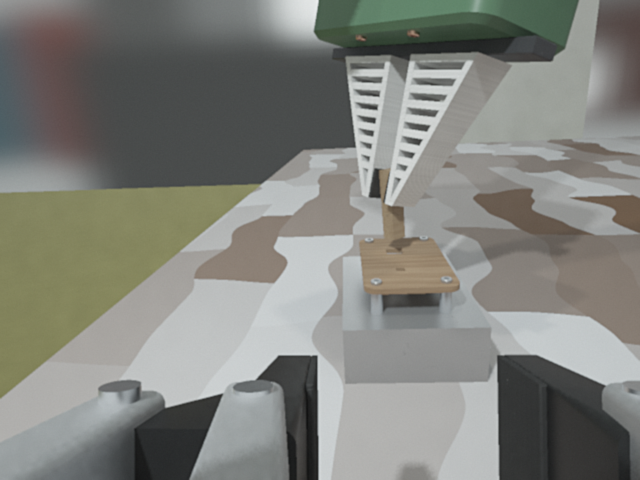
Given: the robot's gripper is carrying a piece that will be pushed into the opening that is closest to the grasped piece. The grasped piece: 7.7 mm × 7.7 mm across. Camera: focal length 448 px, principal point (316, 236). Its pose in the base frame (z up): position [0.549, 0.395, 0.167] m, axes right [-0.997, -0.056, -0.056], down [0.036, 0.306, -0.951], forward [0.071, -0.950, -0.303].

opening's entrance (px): (394, 250)
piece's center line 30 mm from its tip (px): (390, 178)
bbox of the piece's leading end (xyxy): [383, 234, 405, 240]
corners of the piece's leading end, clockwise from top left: (383, 237), (395, 234), (405, 236), (393, 240)
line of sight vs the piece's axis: 73.6°
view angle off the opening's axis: 70.3°
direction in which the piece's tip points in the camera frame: [0.10, 0.96, 0.27]
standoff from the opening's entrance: 7.4 mm
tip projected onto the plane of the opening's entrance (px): (394, 250)
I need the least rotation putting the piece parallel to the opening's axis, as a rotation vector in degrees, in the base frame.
[-2, -3, 0]
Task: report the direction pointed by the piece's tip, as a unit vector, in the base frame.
[-0.05, 0.03, -1.00]
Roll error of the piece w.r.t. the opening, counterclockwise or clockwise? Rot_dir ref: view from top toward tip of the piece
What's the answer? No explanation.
counterclockwise
